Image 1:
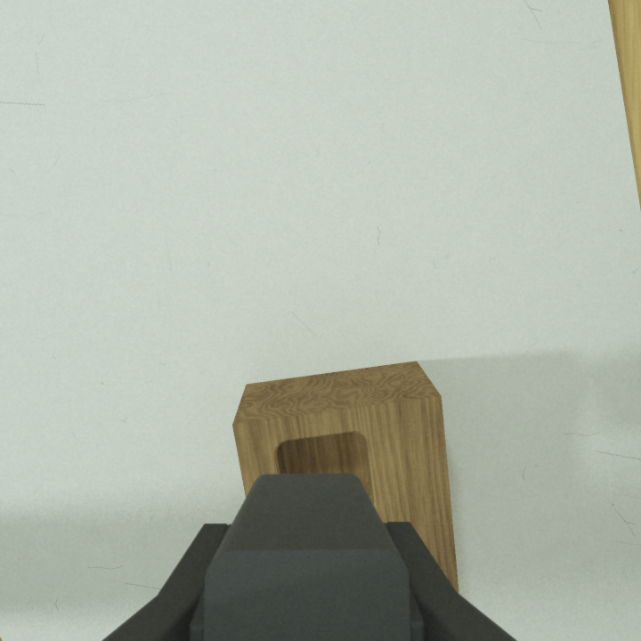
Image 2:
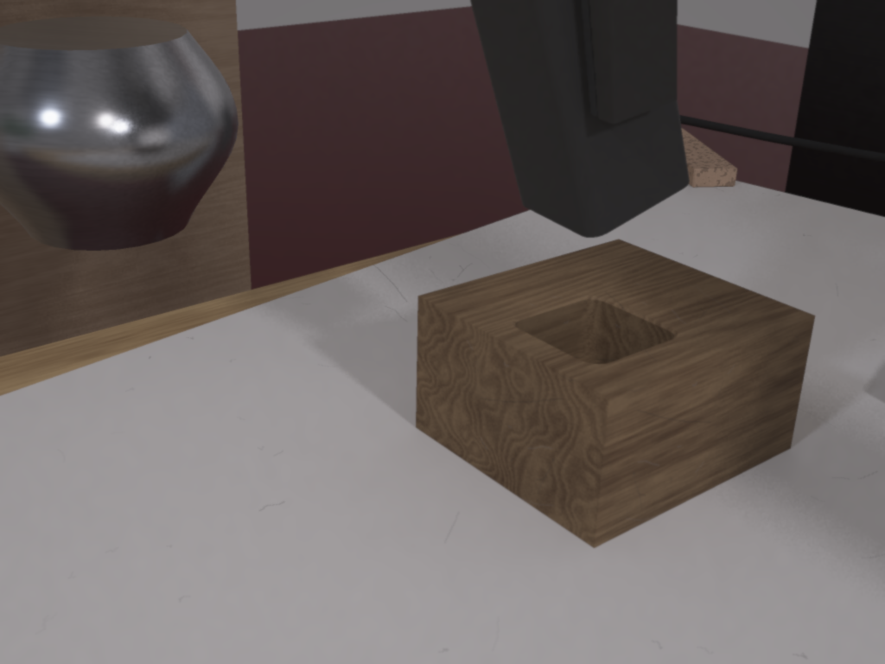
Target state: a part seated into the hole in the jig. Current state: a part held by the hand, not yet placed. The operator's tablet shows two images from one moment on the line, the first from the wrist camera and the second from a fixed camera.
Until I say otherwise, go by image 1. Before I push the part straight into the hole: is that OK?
Not yet. Tilt the part's back end 19.3 deg away from the camera, pivoting on its tip. Twist it 8.0 deg counterclockwise, as seen from its back end. Shift the part 6.1 mm right and 6.4 mm away from the camera. Then push it straight in.

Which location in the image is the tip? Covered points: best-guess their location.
(307, 531)

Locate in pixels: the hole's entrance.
(326, 478)

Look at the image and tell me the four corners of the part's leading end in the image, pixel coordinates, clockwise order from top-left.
(252, 474), (362, 473), (364, 589), (250, 590)

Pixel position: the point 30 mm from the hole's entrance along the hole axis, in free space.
(329, 533)

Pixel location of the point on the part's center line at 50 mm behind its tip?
(307, 613)

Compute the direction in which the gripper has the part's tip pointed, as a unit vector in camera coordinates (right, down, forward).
[-0.02, 0.12, 0.99]

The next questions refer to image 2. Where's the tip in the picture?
(603, 191)

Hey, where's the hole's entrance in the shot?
(594, 327)

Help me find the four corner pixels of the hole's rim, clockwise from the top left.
(508, 321), (593, 294), (682, 333), (595, 366)

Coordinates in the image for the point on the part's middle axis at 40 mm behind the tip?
(569, 25)

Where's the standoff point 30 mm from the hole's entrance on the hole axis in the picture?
(605, 212)

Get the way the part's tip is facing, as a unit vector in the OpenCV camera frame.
[0.26, 0.79, 0.55]

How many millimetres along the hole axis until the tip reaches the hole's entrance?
37.8 mm

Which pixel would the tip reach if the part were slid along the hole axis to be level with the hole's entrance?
(590, 342)

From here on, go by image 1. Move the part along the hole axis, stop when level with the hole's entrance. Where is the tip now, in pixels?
(307, 462)
